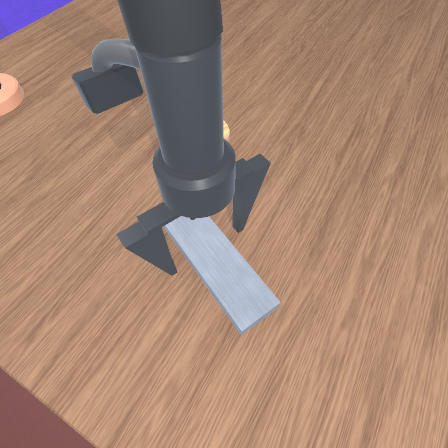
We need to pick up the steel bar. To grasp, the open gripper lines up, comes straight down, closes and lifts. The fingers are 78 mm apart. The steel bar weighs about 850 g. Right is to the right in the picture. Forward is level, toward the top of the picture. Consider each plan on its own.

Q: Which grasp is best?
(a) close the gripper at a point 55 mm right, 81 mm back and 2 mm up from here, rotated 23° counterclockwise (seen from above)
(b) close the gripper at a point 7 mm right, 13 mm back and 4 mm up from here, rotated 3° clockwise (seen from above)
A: (b)
